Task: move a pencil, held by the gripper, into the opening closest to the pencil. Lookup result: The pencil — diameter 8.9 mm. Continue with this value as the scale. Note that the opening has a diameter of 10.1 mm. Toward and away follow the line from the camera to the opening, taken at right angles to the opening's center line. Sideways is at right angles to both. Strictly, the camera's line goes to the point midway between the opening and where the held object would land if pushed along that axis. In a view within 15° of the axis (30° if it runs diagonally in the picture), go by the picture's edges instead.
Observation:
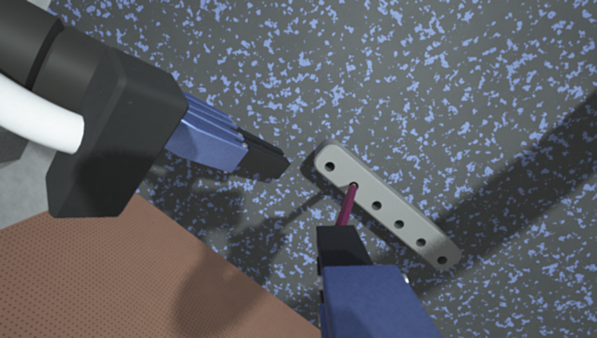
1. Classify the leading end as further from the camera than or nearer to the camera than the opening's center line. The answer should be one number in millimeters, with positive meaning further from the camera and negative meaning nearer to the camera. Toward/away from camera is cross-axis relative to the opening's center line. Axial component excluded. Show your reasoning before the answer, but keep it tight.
Leading end at (354, 183), opening at (353, 186)
Gap along the axis ≈ 8.0 mm
Pushed straight in, it lands at (353, 181)
Its miss has a component of 5.2 px nearer to the camera
Scale that way ≈ 0.96 px/mm
Offset = 5.2 / 0.96 = 5.4 mm
So: -5.4

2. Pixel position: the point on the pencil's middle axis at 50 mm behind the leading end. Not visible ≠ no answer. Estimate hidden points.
(346, 208)

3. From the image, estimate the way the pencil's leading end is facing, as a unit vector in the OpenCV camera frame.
[0.32, -0.33, 0.89]

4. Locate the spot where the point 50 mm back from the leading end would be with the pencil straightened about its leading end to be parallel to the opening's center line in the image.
(362, 205)
